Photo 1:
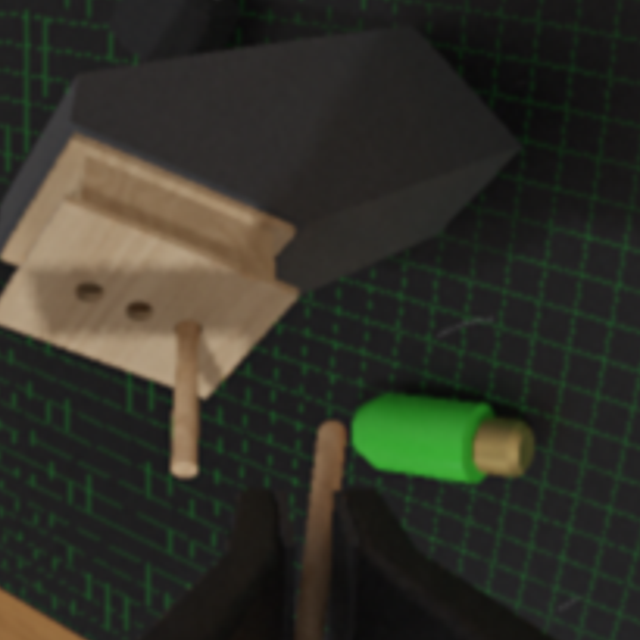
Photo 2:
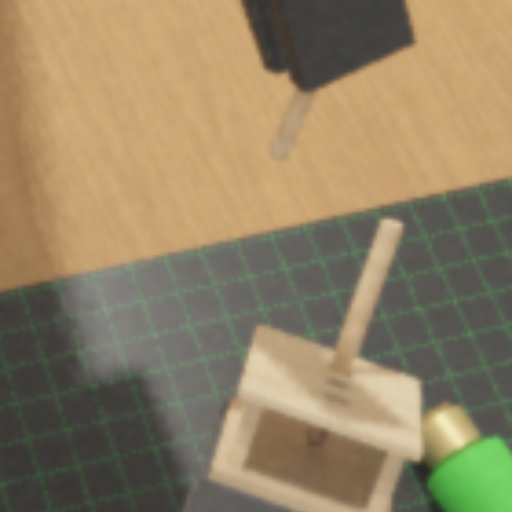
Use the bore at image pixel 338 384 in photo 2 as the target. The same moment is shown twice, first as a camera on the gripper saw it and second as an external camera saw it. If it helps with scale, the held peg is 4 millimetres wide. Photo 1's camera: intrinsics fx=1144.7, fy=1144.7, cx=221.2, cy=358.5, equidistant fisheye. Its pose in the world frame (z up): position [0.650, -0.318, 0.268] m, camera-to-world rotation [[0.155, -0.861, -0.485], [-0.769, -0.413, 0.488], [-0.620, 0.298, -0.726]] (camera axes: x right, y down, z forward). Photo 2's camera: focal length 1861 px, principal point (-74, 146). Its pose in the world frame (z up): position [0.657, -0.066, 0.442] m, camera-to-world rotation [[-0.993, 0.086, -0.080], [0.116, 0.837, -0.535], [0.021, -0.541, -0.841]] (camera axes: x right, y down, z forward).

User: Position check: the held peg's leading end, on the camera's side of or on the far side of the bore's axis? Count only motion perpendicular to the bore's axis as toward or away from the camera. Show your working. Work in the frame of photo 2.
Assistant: Photo 2: tip at (275, 159), bore at (338, 384)
Photo 1: tip at (333, 424), bore at (139, 311)
Let g be the gap along the axis, d the offset away from photo 2's camera, and s the offset to the right in photo 2
s ≈ -25.0 mm
In photo 2 it looks 36.9 mm out along the axis: 0.96 g + 0.27 d + 0.01 s = 36.9
In photo 1 it looks 30.3 mm across the axis (right is positive): 0.9 d - 0.44 s = 30.3
Solving: g = 32.7 mm, d = 21.4 mm
Final answer: far side
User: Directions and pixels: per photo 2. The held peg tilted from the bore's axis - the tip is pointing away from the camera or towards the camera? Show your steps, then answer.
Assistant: If it were straight, the held peg would be seen about 80° from end-on
It's seen about 73° from end-on
Its tail end leans 80 - 73 = 7° towards the camera, so its tip points away from the camera
Final answer: away
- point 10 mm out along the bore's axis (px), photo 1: (136, 354)
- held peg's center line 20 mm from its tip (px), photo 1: (320, 536)
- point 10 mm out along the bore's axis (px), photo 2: (355, 335)
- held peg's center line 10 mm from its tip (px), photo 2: (295, 114)
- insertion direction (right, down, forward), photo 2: [-0.28, 0.93, 0.22]
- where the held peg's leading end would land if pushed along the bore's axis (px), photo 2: (223, 311)
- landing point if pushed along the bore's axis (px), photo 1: (320, 271)
